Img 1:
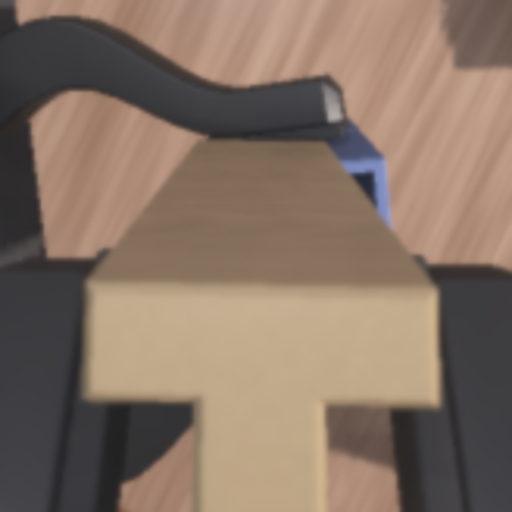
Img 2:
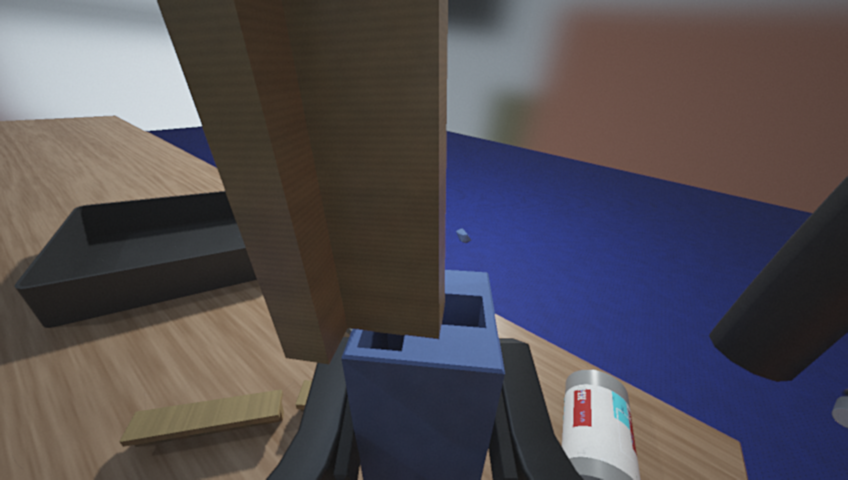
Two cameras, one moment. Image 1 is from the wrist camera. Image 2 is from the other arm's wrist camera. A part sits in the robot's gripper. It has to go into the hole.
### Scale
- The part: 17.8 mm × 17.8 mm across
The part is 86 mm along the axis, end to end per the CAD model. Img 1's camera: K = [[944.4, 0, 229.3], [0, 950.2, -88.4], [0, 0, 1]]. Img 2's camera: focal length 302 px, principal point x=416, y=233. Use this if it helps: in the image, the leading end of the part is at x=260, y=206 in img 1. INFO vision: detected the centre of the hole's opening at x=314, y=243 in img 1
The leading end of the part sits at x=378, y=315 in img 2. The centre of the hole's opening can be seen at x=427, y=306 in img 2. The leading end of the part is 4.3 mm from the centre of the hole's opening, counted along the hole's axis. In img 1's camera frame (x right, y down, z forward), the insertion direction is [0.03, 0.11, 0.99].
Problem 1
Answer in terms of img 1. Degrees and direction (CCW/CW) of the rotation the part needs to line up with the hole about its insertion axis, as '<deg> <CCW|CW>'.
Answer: 5 CCW

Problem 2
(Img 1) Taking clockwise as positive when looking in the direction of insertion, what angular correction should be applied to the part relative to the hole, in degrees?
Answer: -5°

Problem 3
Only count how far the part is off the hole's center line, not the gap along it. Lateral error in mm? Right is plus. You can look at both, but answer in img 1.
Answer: -7.6 mm

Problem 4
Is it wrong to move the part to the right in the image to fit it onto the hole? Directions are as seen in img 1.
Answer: No

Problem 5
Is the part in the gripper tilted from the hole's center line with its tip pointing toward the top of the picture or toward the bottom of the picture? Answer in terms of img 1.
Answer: Down

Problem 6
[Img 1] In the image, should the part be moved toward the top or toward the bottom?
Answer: Bottom

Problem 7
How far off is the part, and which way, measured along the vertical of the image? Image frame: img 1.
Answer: 5.8 mm toward the top
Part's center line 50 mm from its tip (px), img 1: x=260, y=296
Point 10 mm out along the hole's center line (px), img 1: x=318, y=260
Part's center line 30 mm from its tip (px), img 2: x=347, y=74
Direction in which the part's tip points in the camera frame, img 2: [0.04, 0.88, 0.48]
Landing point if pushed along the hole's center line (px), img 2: x=380, y=337
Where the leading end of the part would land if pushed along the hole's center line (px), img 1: x=261, y=200
